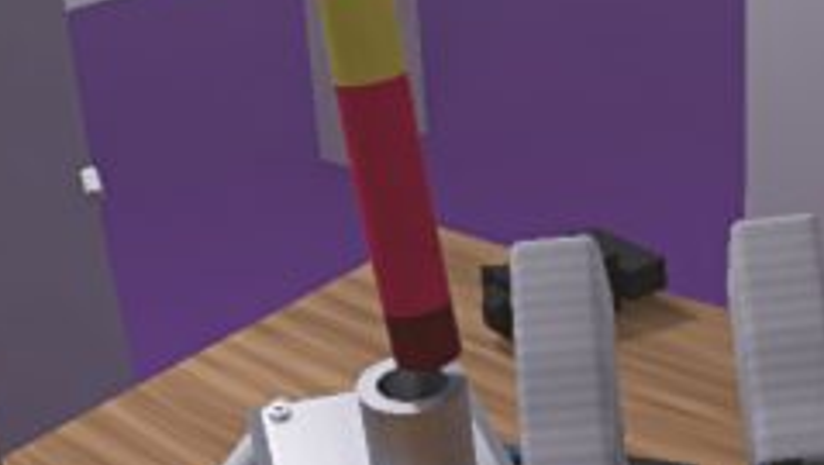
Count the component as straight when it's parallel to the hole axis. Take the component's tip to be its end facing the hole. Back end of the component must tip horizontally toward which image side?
Right
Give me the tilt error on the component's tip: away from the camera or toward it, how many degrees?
Toward the camera, 5.1°
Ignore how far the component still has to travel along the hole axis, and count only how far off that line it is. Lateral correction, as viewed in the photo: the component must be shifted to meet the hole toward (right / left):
Left
